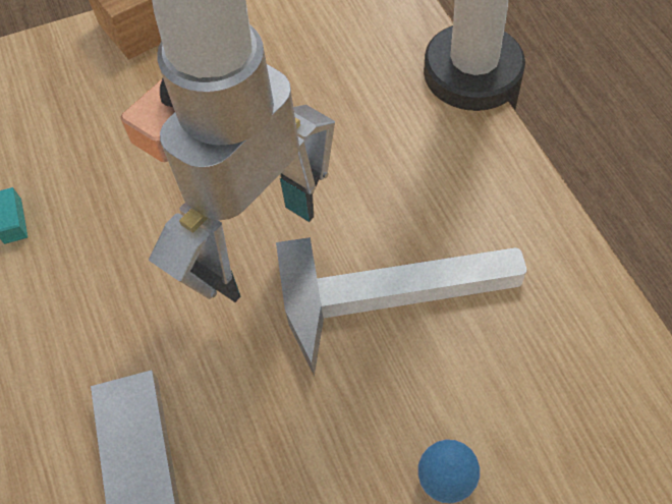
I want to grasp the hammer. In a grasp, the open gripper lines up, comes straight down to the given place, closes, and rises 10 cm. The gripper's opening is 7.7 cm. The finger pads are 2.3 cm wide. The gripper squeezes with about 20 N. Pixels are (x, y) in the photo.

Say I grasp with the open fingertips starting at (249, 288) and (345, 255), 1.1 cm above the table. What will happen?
It's held firmly, and lifts cleanly.
